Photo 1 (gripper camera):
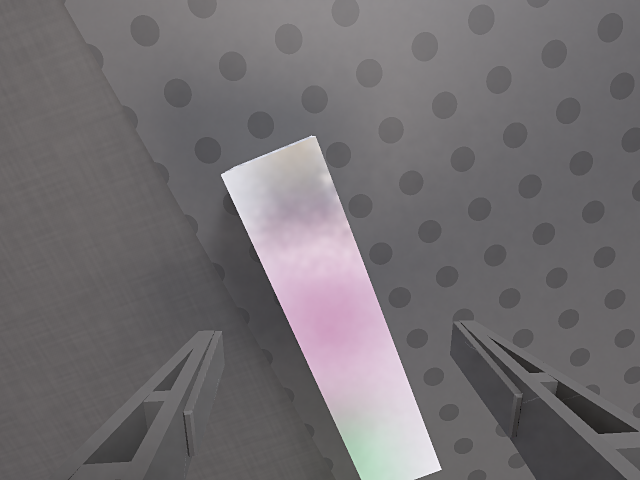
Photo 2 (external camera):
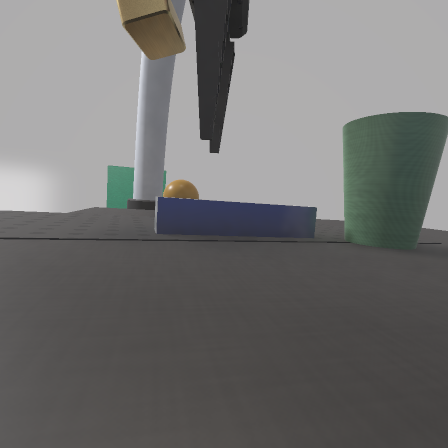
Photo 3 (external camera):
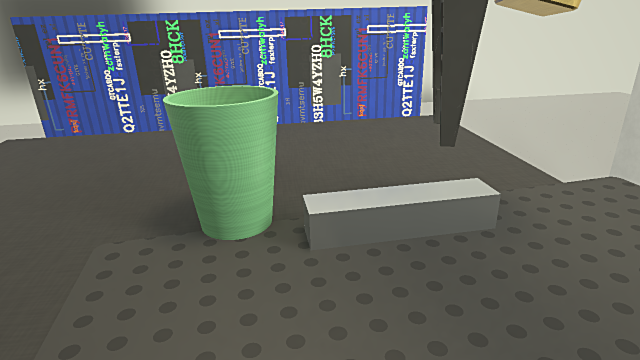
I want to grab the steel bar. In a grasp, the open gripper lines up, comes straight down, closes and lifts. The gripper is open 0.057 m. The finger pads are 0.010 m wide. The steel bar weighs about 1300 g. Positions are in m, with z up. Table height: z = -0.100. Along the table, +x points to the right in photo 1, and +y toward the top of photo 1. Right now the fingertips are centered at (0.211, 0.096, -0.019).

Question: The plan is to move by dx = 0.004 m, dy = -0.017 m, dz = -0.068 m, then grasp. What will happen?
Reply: It swings in the fingers, since they grip too far from its center of mass.
